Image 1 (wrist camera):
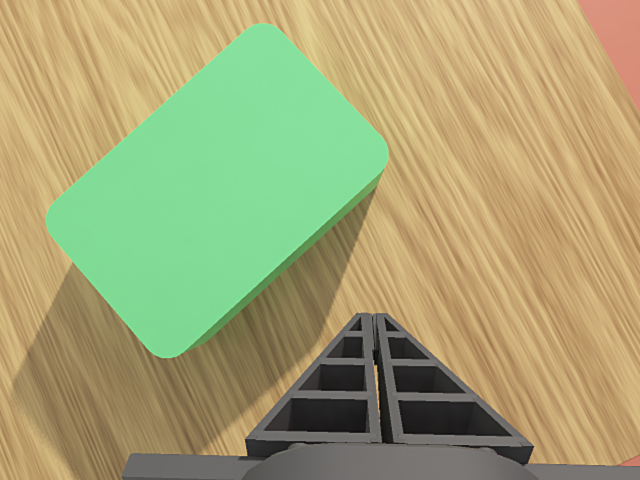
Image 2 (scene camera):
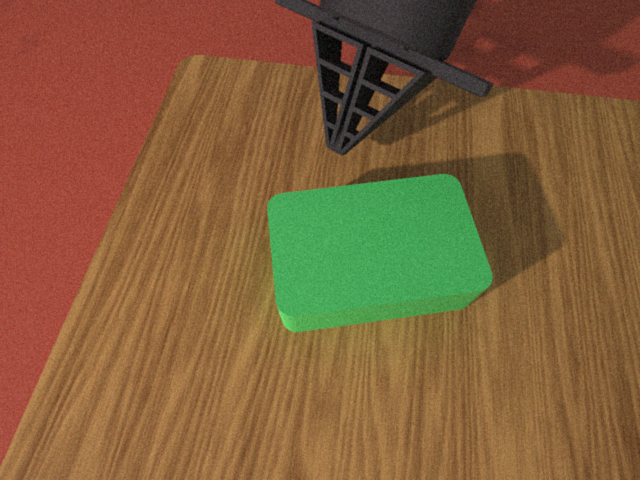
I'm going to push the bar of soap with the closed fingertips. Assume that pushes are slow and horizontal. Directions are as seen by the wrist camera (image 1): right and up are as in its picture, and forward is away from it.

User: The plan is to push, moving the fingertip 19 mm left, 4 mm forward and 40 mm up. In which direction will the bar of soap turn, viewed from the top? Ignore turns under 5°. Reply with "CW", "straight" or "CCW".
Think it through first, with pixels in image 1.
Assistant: The push goes from (371, 320) to (310, 188).
In image 1, it goes mostly up.
The center of mass is at (226, 194).
The push's line passes right of the center of mass.
Pushing up, right of the center of mass, turns it counterclockwise.
Answer: CCW
